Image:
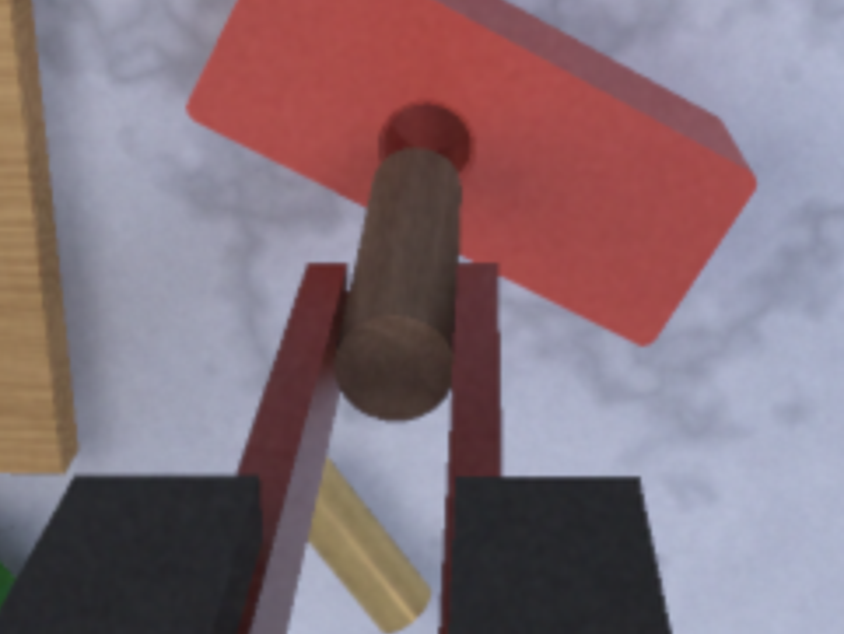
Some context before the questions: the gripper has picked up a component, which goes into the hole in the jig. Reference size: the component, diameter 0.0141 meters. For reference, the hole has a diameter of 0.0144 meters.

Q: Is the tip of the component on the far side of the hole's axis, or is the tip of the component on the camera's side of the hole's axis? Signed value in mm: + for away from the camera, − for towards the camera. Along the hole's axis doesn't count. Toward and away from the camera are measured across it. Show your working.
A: Tip at [416, 190], hole at [427, 147]
Gap along the axis ≈ 11.9 mm
Pushed straight in, it lands at [420, 164]
Its miss has a component of 17.9 px away from the camera
Scale that way ≈ 5.75 px/mm
Offset = 17.9 / 5.75 = 3.1 mm
Answer: 3.1

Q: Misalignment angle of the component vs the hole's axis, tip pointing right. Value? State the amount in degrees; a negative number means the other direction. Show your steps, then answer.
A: Tip at [416, 190]
50 mm back along its center line: [397, 349]
If it were straight, that would be at [395, 338]
The difference has a component of 3.4 px right
At about 8.44 px/mm, that's 3.4 / 8.44 = 0.4 mm
Its back end leans asin(0.4 / 50) = 0° that way
Answer: 0
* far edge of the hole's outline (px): [421, 188]
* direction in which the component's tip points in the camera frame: [-0.01, -0.37, 0.93]
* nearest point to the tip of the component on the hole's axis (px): [423, 172]
